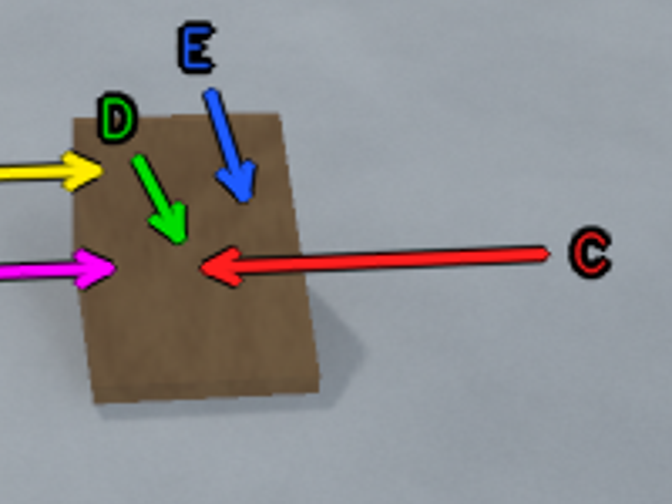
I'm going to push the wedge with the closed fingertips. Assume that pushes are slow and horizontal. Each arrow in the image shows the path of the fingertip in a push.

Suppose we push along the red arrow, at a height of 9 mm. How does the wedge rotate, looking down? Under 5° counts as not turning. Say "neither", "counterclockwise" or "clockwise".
clockwise
